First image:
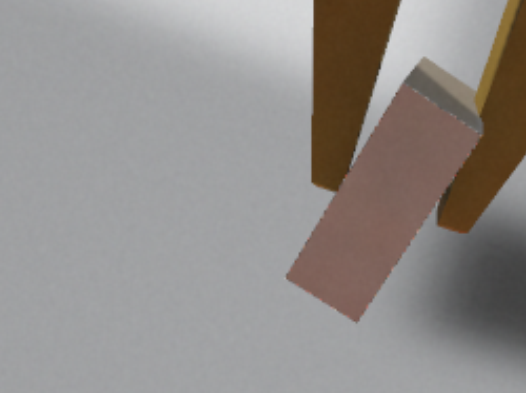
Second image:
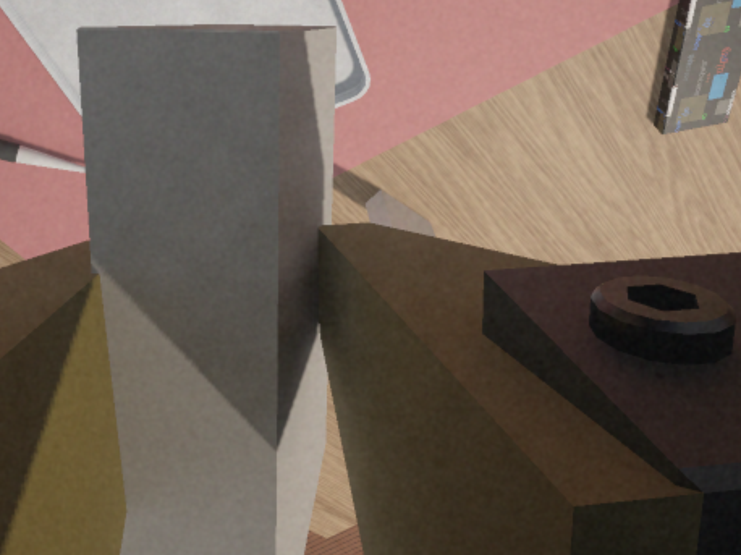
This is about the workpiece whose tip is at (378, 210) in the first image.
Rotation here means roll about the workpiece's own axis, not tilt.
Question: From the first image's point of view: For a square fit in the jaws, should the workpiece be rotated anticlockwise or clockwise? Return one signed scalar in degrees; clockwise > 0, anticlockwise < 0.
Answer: -14

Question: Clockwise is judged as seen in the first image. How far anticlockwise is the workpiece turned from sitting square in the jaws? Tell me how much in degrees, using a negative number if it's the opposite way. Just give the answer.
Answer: -14
